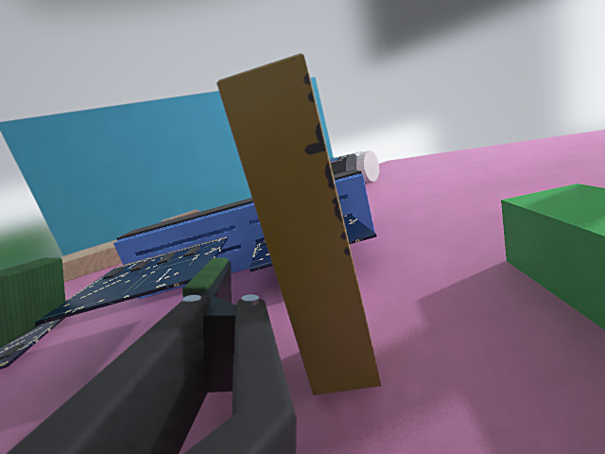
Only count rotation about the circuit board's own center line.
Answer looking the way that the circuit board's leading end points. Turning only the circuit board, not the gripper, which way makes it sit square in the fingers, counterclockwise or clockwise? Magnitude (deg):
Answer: clockwise, 17°
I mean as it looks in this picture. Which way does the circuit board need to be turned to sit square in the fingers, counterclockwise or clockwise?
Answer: clockwise
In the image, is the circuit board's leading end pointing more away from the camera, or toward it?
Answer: away
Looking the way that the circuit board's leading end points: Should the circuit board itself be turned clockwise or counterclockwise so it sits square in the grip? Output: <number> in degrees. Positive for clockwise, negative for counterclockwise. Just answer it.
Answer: 17
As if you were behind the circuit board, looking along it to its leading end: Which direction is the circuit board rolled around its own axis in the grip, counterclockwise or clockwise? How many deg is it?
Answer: counterclockwise, 17°
